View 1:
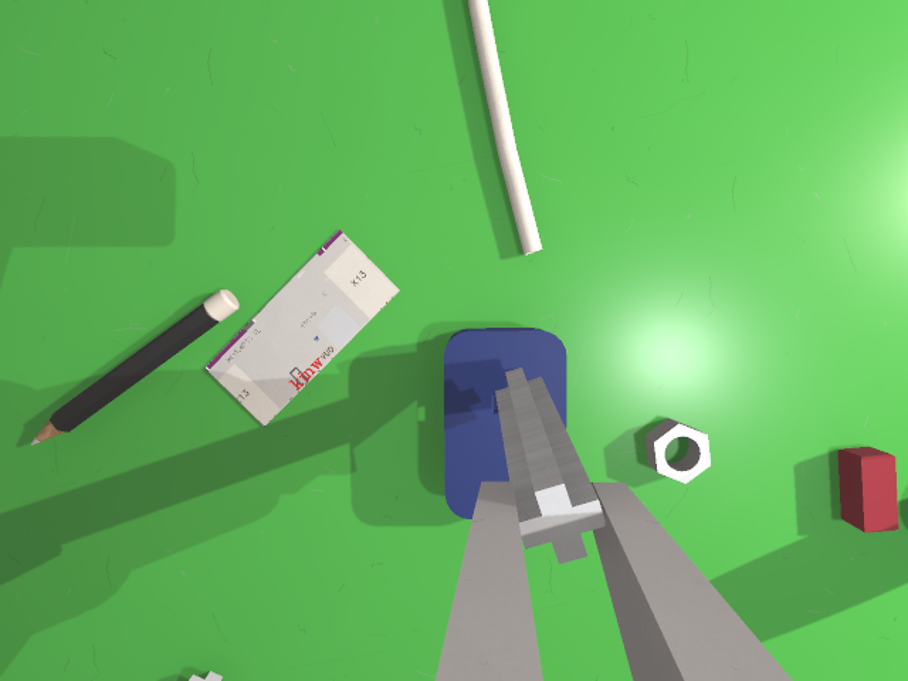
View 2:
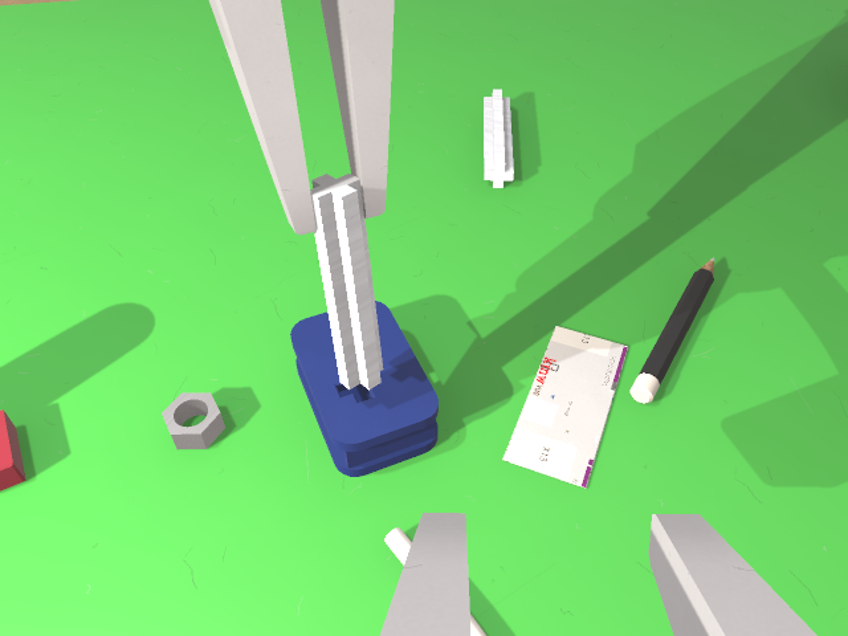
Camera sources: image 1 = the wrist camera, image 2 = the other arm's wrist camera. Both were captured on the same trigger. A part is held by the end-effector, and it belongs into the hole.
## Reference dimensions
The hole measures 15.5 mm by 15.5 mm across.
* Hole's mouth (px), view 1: x=516, y=404
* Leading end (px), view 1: x=520, y=391
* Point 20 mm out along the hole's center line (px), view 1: x=523, y=416
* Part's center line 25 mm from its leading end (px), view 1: x=529, y=420
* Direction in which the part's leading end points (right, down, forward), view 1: [0.03, -0.22, 0.97]
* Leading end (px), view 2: x=361, y=375
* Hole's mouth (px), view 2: x=358, y=383
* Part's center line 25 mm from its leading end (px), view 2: x=353, y=320
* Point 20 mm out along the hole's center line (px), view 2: x=354, y=348
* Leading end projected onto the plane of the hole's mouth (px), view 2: x=364, y=396
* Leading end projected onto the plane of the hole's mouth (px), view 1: x=517, y=385
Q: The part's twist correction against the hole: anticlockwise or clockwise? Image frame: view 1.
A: The twist correction is clockwise.
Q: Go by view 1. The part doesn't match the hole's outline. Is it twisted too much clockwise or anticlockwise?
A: anticlockwise
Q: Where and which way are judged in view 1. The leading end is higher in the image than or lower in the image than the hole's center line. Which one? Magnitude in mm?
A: 6 mm higher
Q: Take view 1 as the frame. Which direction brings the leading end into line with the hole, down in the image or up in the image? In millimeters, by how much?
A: 6 mm down
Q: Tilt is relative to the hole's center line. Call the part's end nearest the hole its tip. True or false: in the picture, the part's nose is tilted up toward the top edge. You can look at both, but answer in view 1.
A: True
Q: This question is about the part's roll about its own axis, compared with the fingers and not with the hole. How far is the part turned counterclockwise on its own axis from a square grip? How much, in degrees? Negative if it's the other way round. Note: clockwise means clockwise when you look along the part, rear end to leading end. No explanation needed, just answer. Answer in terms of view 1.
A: 18
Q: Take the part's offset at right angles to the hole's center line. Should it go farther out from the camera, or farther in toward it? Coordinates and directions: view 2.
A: Farther out from the camera, 6 mm.
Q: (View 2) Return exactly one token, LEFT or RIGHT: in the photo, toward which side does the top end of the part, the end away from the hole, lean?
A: LEFT
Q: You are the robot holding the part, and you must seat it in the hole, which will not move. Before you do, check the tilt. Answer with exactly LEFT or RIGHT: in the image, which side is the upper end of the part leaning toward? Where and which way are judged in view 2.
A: LEFT
